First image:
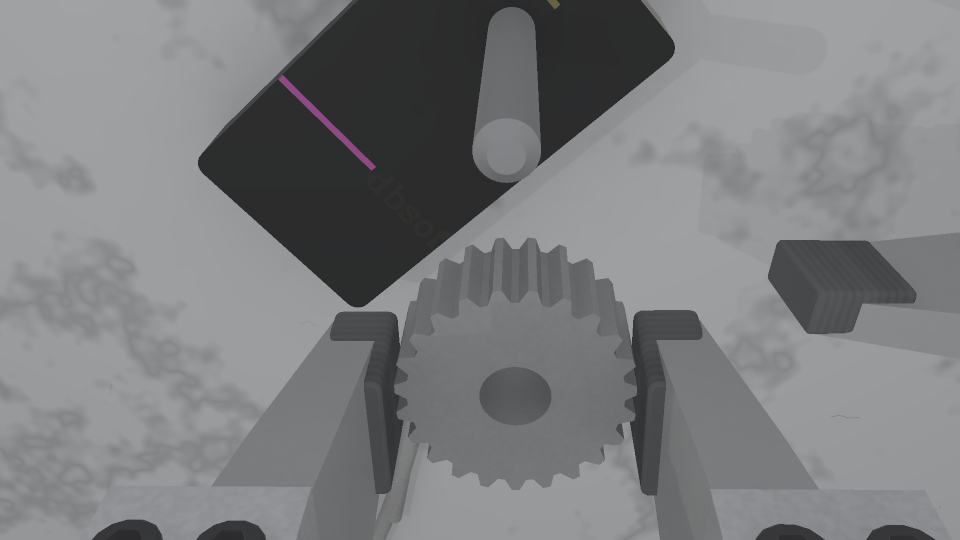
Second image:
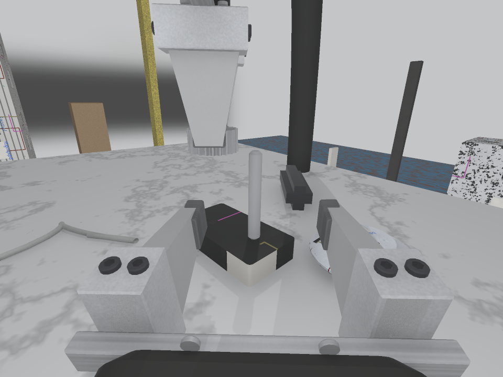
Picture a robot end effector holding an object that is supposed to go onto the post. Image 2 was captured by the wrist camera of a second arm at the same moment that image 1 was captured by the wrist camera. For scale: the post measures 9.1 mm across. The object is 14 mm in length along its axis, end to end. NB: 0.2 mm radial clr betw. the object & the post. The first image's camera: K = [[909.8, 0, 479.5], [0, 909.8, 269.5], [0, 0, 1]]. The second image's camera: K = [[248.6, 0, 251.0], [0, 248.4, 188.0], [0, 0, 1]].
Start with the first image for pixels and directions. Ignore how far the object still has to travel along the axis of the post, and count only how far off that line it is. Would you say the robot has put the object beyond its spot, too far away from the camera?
Yes

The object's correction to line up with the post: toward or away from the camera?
Toward

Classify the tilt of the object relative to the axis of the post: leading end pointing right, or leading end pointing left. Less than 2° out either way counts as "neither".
neither
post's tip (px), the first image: x=506, y=156
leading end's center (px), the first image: x=516, y=336
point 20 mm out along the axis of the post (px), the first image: x=503, y=223
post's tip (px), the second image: x=255, y=150
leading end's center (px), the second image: x=213, y=150
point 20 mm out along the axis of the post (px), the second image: x=256, y=119
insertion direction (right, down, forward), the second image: [-0.01, 0.94, 0.34]
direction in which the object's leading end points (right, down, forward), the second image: [-0.01, 0.94, 0.34]
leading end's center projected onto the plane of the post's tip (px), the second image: x=213, y=151
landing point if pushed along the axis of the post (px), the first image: x=516, y=335
